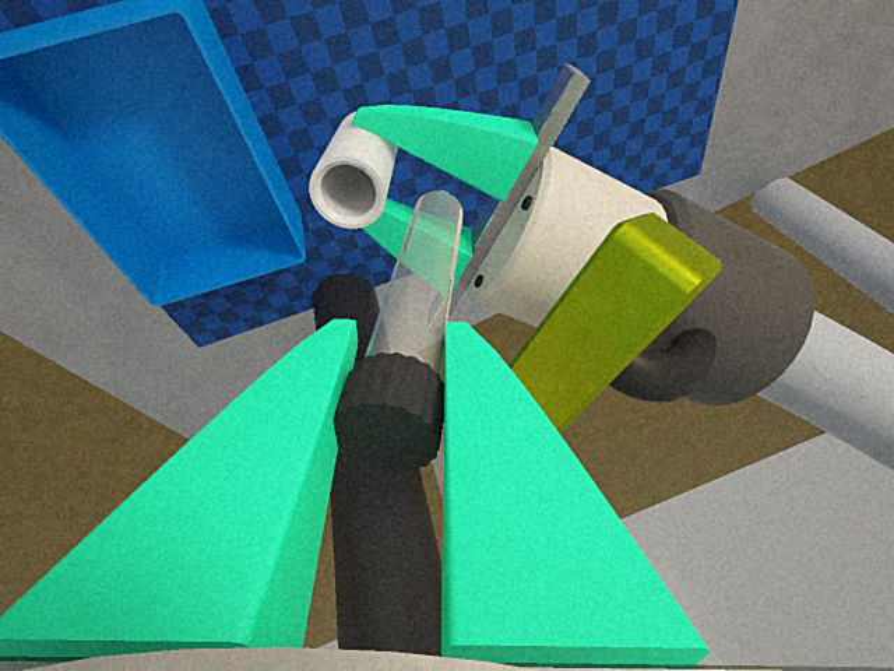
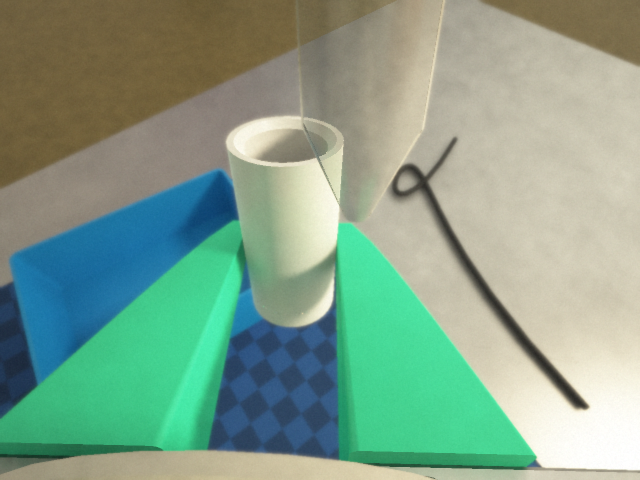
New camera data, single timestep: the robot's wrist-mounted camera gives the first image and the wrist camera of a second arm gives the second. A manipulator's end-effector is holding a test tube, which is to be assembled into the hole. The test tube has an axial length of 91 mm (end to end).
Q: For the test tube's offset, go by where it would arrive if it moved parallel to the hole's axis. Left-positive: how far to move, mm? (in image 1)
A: 28 mm

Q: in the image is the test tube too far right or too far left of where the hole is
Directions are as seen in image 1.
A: too far right

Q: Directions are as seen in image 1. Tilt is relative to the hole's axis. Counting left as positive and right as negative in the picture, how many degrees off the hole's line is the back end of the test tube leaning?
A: 5°

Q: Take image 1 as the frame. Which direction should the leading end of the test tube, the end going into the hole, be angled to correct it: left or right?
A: left
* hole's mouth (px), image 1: [347, 194]
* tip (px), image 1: [442, 196]
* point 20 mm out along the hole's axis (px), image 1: [335, 224]
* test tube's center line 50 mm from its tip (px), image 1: [420, 290]
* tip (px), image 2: [356, 215]
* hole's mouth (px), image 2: [285, 138]
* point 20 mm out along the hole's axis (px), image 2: [279, 17]
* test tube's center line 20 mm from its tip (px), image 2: [366, 46]
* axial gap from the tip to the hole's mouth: 1 mm
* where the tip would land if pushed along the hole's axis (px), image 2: [355, 221]
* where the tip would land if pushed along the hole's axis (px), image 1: [442, 194]
